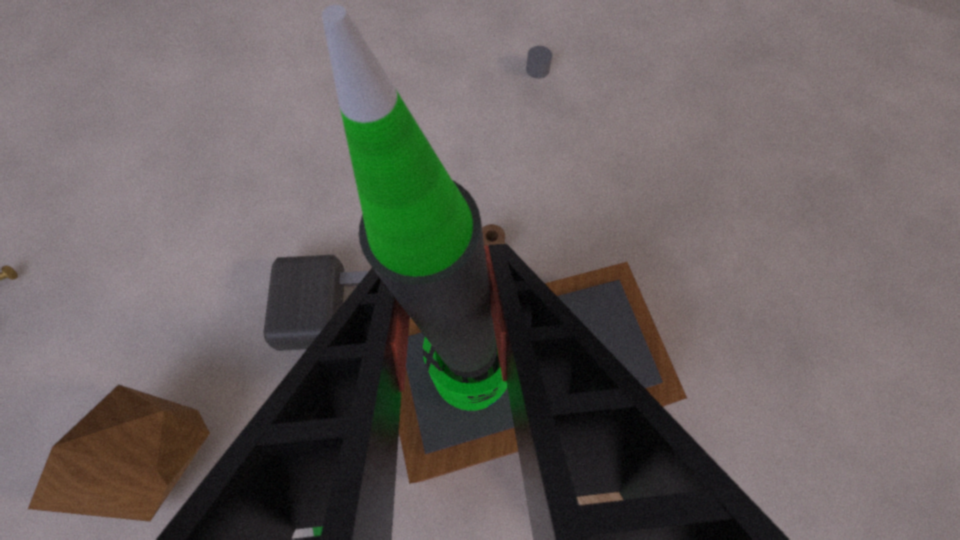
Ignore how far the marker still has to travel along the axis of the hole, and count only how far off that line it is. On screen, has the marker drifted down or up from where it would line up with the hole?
Down

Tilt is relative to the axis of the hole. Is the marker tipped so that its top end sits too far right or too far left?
left

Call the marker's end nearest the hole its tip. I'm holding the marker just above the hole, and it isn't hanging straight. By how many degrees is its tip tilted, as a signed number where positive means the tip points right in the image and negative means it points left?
3°

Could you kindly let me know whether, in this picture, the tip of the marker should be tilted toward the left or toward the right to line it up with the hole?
The tip should be tilted toward the left.

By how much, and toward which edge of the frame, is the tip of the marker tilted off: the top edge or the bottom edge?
3° toward the top edge

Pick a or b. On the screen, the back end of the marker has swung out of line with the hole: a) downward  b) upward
a

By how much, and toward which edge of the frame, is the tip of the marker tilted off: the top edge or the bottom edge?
3° toward the top edge
